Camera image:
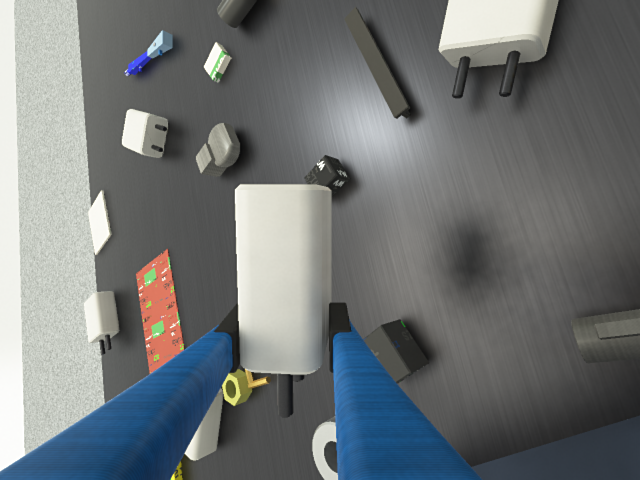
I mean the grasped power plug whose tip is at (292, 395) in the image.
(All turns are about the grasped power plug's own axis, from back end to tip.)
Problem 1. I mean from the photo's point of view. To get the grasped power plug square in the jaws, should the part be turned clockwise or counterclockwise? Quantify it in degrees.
counterclockwise, 6 degrees
